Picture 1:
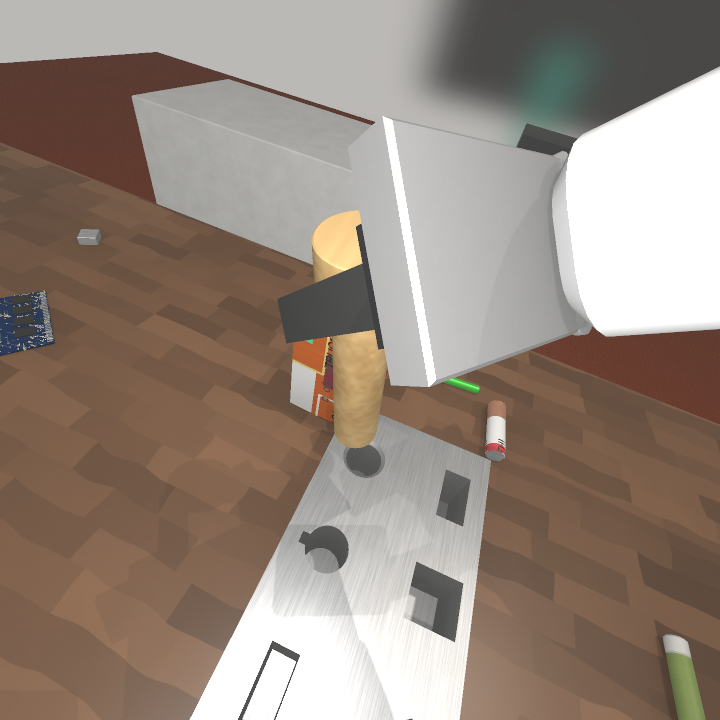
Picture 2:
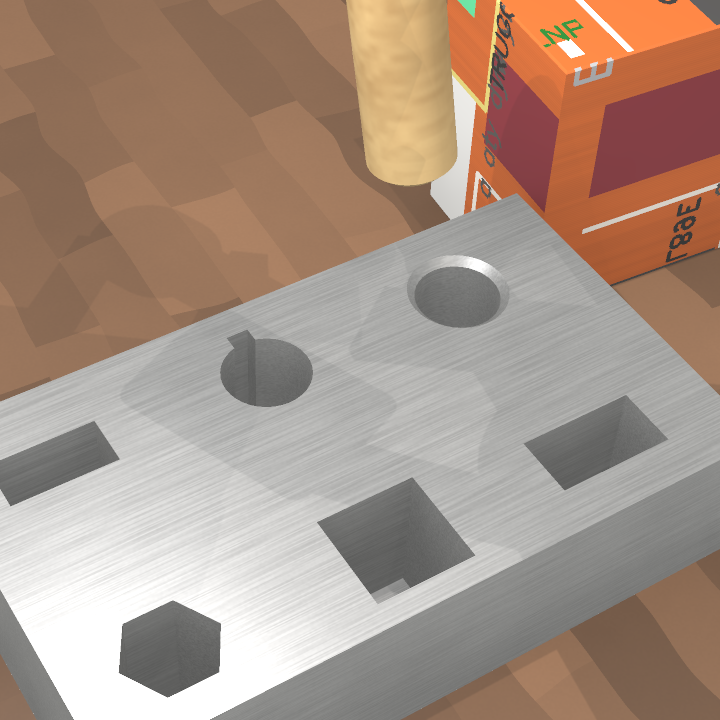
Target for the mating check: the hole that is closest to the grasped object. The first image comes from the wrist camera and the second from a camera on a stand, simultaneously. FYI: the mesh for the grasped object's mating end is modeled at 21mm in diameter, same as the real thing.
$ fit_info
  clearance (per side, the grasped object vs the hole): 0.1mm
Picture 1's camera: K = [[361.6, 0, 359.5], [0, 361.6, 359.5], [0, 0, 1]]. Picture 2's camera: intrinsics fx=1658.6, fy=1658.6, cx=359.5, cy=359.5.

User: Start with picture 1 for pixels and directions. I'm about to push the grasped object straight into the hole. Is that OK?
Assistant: Not yet. Tilt the grasped object's upper end 6 deg right and 5 deg to the far side, pivoting on its leading end. Move the grasped object 9.5 mm right and 9.9 mm to the far side. Then guide it straight in.

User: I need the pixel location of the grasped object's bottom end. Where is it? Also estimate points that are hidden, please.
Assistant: (355, 430)

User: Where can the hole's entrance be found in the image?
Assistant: (364, 457)

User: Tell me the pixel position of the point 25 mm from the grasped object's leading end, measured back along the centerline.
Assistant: (357, 403)

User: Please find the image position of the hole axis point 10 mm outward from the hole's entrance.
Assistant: (367, 449)

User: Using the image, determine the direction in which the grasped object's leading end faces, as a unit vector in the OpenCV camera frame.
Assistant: [-0.05, 0.64, 0.77]

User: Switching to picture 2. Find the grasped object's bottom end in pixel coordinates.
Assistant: (412, 162)

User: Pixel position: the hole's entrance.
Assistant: (458, 290)

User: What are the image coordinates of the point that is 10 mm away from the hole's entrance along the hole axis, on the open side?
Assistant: (461, 261)

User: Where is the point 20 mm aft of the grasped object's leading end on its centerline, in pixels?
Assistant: (405, 91)

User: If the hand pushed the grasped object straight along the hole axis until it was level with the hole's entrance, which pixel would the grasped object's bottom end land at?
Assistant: (402, 283)

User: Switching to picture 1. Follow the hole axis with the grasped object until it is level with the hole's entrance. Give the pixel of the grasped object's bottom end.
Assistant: (344, 466)
